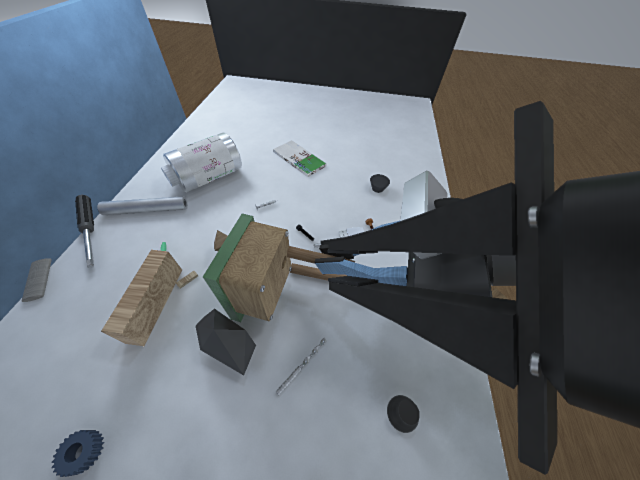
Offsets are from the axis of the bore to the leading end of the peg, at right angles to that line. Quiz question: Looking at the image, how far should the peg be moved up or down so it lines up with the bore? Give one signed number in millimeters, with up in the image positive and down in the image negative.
-13 mm
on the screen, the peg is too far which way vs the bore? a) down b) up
b
